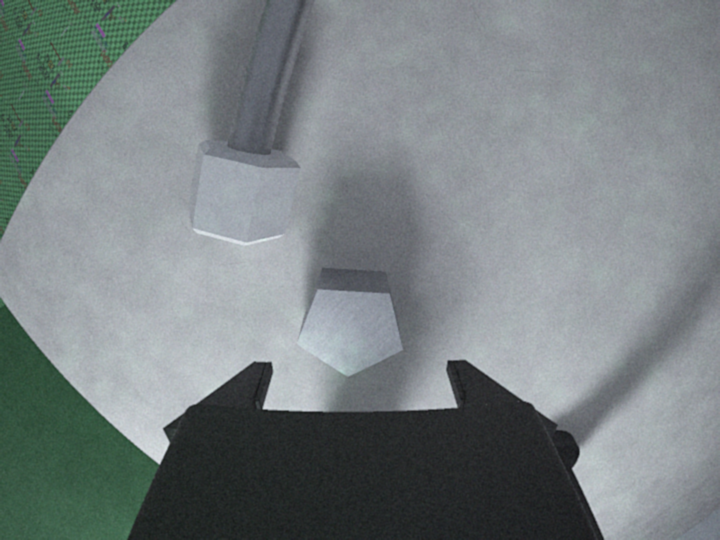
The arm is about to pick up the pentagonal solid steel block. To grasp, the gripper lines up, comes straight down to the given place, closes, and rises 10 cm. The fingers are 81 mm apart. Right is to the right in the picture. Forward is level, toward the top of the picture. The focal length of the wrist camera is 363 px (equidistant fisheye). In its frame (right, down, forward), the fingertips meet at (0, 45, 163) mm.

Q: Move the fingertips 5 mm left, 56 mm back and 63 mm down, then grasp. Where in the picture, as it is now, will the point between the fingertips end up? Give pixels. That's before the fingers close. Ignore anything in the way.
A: (352, 373)

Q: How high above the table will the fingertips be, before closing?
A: 24 mm

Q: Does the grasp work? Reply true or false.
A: false
